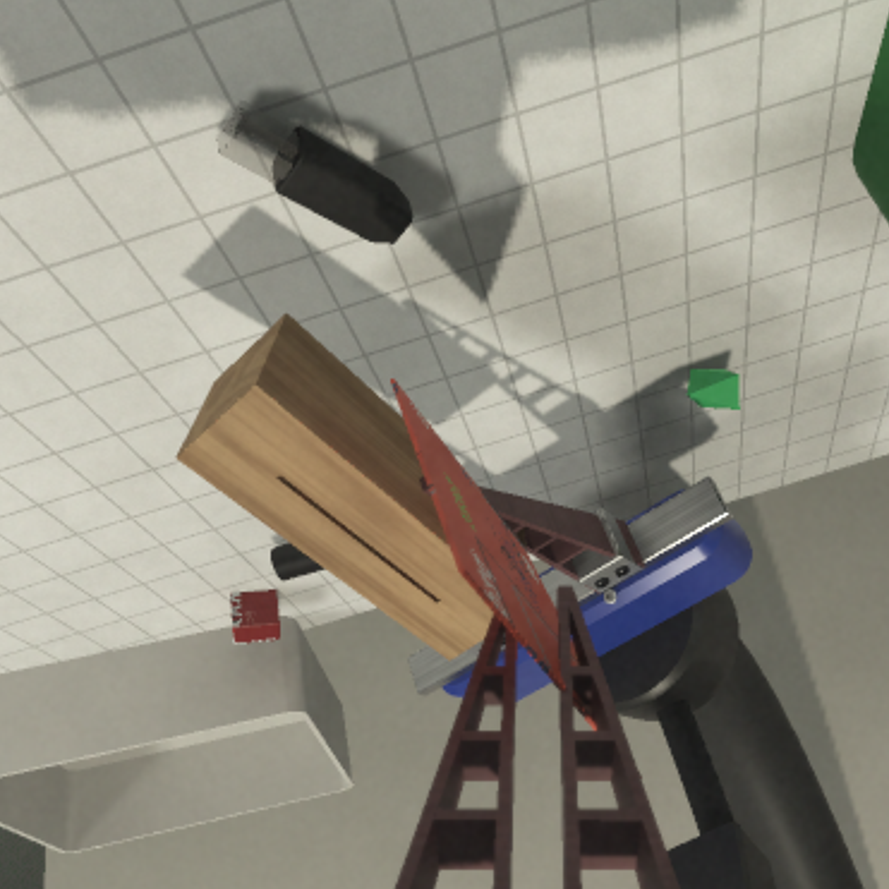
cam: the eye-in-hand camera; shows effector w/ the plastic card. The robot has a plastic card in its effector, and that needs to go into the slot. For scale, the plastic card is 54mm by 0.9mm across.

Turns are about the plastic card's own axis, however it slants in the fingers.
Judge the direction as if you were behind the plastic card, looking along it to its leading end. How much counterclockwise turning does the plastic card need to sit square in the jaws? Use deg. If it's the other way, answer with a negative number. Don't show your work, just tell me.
-32.4

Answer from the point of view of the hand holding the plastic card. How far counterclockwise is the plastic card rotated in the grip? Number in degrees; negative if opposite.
32.4

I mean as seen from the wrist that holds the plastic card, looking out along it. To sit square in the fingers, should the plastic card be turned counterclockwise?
No
